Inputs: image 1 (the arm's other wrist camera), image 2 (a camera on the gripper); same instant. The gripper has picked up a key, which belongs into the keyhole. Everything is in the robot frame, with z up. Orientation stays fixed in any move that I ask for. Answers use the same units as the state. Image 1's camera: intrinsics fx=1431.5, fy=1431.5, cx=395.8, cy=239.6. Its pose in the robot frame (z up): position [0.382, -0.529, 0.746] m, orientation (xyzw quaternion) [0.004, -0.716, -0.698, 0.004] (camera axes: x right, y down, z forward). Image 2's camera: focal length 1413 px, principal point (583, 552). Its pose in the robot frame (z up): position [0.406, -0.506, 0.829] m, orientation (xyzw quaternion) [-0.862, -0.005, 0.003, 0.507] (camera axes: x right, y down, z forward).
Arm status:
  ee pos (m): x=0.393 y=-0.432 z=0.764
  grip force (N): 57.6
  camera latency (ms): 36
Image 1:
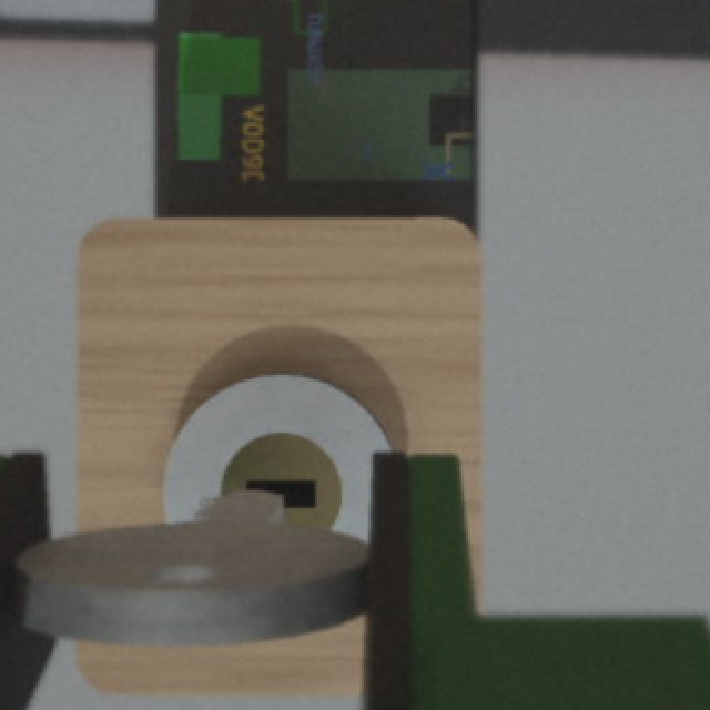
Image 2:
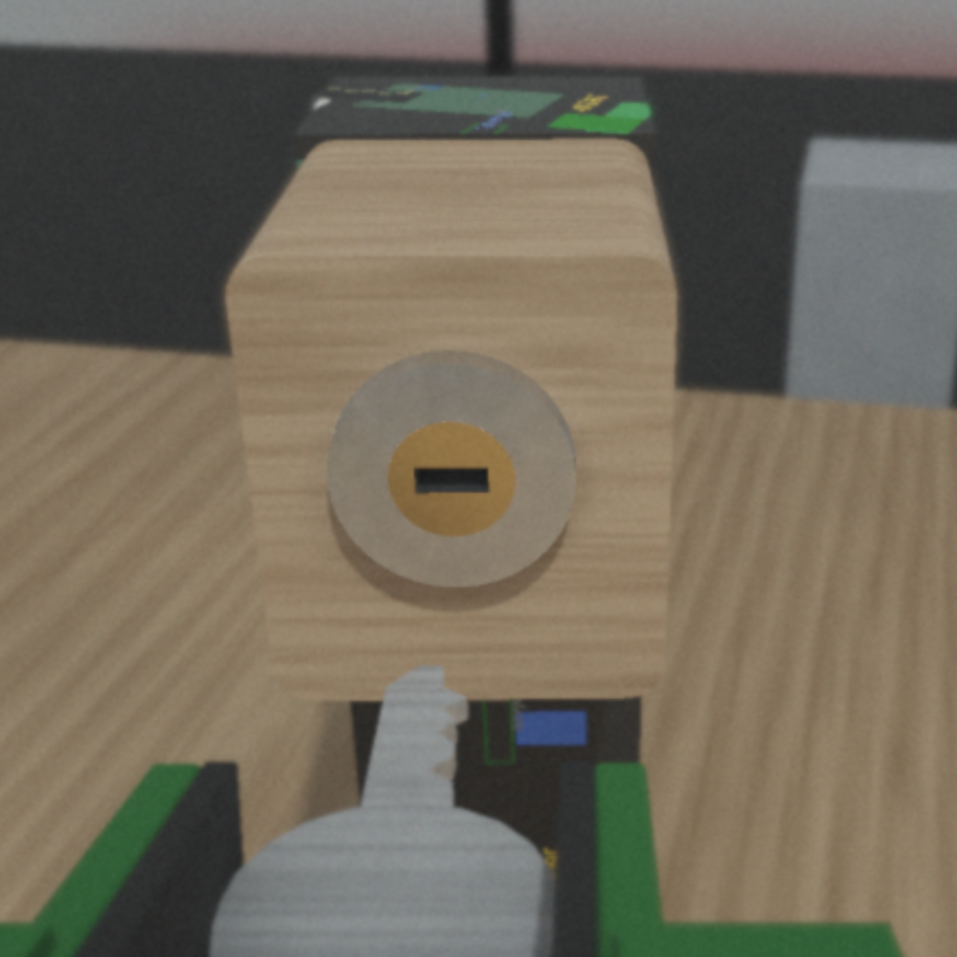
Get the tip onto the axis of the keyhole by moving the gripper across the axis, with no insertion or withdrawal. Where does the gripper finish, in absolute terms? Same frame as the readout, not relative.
x=0.393 y=-0.432 z=0.768
